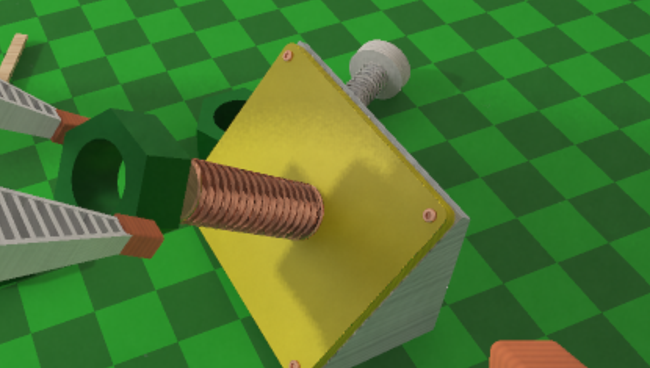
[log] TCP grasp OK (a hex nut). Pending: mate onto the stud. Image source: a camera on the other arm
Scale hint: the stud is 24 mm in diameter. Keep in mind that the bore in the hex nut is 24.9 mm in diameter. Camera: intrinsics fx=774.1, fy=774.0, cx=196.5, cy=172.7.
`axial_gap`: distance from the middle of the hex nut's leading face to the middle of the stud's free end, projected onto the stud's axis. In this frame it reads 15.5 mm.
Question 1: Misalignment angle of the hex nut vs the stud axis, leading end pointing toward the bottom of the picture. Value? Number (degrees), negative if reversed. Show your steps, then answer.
Leading end at (143, 181)
20 mm back along its center line: (98, 178)
If it were straight, that would be at (93, 171)
The difference has a component of 5.6 px toward the bottom of the picture
At about 3.2 px/mm, that's 5.6 / 3.2 = 1.7 mm
Its rear end leans asin(1.7 / 20) = 5° that way, so its leading end points toward the top of the picture
Final answer: -5

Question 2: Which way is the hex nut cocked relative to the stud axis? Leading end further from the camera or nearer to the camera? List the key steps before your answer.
If it were straight, the hex nut would be seen about 53° from end-on
It's seen about 45° from end-on
Its rear end leans 53 - 45 = 8° nearer to the camera, so its leading end points further from the camera
Final answer: further
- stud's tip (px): (177, 188)
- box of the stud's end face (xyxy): [157, 158, 198, 220]
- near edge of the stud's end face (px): (197, 192)
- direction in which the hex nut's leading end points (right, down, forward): [0.65, 0.05, 0.76]
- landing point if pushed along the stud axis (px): (179, 187)
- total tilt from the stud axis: 10°
